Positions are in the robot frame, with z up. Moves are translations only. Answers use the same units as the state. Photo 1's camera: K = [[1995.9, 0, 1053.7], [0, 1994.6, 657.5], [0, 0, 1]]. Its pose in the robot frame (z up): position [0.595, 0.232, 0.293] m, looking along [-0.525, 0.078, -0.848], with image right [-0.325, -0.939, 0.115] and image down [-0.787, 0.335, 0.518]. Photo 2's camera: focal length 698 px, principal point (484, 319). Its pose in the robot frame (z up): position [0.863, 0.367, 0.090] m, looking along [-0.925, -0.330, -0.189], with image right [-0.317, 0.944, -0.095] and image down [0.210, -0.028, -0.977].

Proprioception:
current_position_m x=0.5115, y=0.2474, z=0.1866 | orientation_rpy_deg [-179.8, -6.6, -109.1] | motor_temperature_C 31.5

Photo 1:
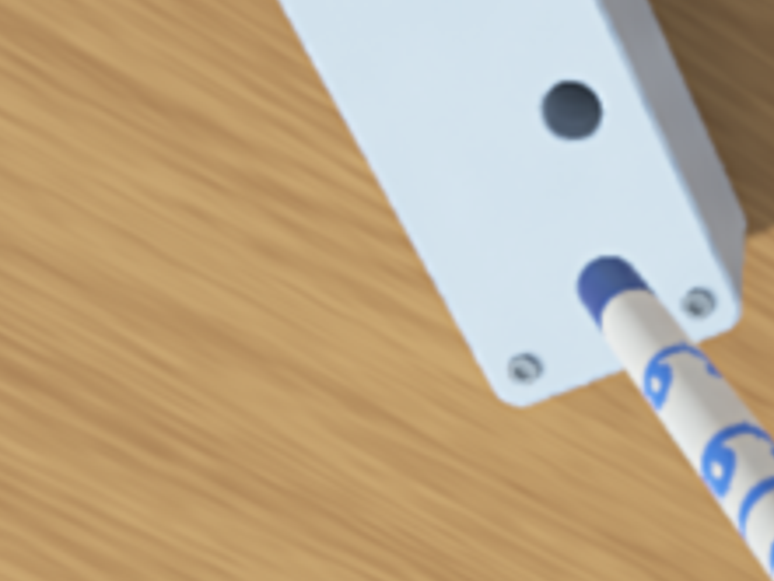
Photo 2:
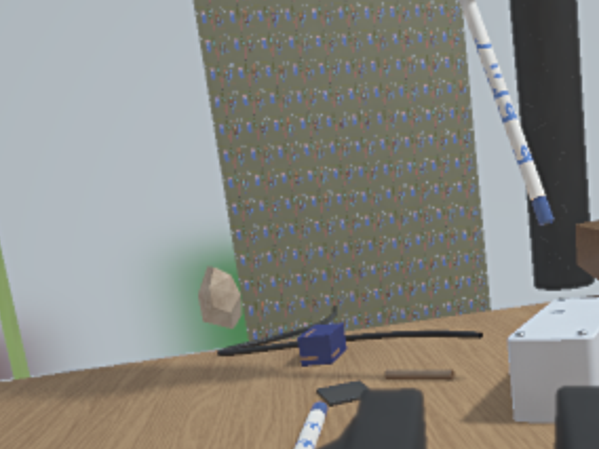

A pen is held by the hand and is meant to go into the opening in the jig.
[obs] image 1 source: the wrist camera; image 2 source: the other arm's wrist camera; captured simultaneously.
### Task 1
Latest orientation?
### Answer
[-179.8, -6.6, -109.1]
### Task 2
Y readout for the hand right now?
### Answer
0.2474
